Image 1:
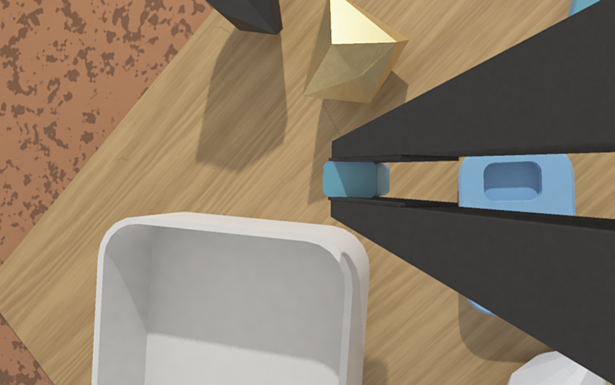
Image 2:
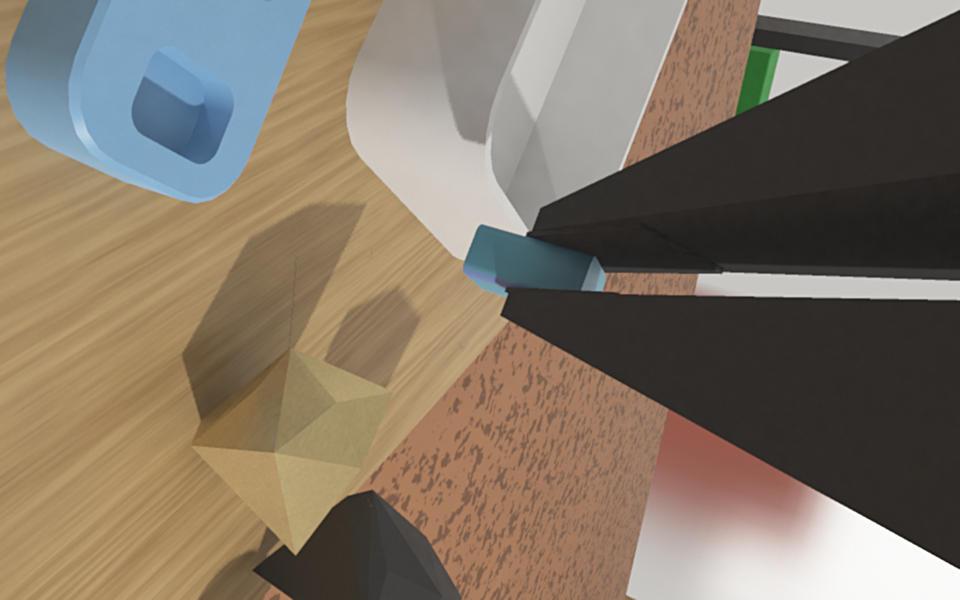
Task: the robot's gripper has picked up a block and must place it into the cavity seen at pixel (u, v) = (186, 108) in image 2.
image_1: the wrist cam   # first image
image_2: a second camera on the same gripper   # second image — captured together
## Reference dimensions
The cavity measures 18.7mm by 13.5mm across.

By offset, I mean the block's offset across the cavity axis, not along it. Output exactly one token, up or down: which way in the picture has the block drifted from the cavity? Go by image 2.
down
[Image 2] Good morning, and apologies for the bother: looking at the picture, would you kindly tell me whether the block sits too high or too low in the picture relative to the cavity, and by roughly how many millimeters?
Too low, by 10.2 mm
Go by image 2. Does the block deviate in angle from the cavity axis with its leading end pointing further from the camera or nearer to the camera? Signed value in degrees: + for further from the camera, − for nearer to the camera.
-1.7
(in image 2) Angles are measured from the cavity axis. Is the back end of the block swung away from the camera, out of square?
Yes
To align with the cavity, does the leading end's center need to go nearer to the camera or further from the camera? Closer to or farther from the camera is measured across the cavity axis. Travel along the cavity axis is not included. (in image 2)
Nearer
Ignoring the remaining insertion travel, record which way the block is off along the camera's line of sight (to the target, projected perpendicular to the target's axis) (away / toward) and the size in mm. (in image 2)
Away, 43.6 mm
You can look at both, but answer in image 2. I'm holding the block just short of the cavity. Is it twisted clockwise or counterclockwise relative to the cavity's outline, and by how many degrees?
Clockwise, 3.2 degrees.
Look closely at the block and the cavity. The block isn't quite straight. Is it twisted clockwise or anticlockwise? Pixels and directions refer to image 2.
clockwise
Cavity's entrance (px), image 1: (512, 181)
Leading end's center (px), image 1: (365, 179)
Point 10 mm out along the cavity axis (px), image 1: (515, 181)
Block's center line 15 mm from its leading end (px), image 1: (354, 179)
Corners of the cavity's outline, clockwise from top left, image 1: (483, 163), (541, 160), (542, 200), (484, 202)
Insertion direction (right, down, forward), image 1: [0.28, -0.02, 0.96]
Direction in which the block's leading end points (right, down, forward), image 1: [0.31, -0.02, 0.95]
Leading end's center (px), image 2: (482, 257)
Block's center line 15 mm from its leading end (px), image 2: (557, 280)
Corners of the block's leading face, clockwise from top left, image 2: (479, 220), (501, 246), (484, 291), (460, 270)
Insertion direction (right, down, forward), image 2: [-0.88, -0.29, 0.39]
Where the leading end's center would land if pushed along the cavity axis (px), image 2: (330, 212)
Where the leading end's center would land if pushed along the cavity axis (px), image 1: (381, 179)
